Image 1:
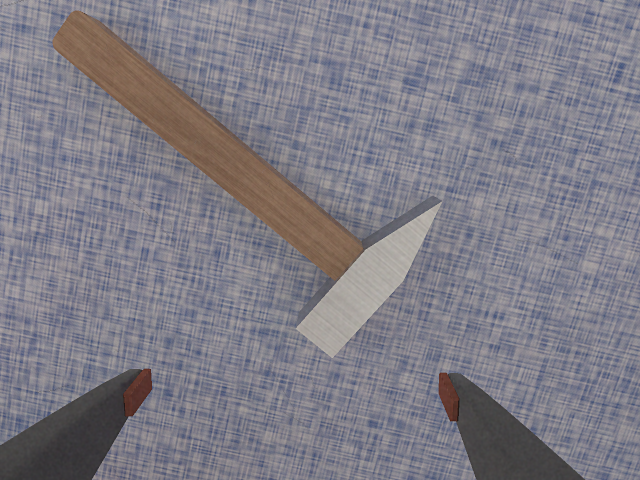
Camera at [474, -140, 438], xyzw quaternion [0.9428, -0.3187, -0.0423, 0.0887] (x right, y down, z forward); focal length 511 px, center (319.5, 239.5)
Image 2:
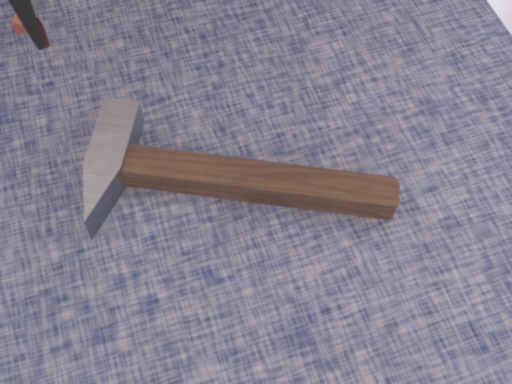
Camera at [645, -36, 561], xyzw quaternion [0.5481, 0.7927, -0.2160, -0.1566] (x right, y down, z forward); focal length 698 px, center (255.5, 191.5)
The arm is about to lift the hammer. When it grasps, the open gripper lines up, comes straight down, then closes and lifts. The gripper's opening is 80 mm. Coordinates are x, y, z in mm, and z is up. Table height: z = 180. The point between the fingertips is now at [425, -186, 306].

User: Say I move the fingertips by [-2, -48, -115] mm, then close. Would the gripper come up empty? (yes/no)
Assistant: yes

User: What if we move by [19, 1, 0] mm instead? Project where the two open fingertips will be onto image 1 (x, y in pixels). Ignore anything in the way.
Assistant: [203, 337] and [495, 340]

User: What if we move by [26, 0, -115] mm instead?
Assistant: [272, 242] and [434, 243]

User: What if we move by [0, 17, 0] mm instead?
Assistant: [111, 332] and [402, 336]

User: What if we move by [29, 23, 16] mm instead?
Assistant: [156, 269] and [496, 272]
